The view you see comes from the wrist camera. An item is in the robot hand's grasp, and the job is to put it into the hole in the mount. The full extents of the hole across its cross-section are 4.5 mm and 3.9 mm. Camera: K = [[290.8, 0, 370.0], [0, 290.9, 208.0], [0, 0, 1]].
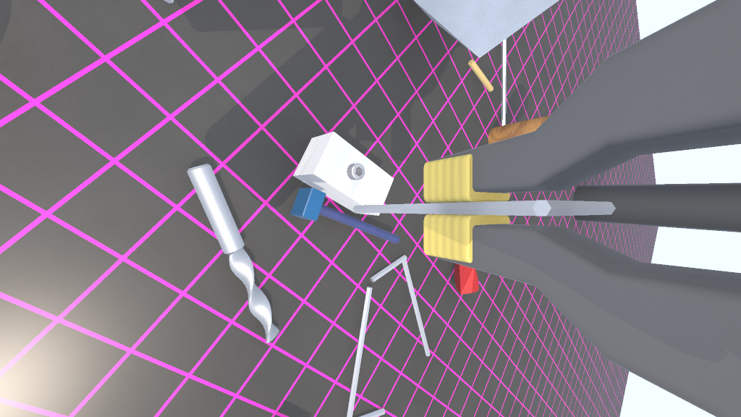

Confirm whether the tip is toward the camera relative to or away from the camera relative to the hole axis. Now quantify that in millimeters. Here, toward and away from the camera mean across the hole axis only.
Toward, 6.5 mm

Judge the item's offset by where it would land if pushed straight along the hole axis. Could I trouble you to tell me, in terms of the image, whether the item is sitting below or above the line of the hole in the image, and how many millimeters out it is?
Below, 16.6 mm

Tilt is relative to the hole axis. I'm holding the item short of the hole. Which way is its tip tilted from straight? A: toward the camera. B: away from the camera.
B

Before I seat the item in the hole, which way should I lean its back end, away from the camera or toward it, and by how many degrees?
Away from the camera, by 7 degrees.

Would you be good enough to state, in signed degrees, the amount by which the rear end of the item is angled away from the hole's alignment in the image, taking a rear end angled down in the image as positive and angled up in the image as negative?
-3°

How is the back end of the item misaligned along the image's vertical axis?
Tilted up

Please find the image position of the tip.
(356, 208)

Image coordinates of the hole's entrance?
(358, 171)

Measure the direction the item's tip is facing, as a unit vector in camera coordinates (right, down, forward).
[-0.52, 0.00, 0.85]

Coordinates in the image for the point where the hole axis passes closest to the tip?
(368, 170)

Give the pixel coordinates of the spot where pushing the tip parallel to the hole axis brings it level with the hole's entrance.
(347, 208)

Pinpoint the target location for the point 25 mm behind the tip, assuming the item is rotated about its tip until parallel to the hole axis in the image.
(396, 212)

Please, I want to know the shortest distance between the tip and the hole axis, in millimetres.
17.9 mm
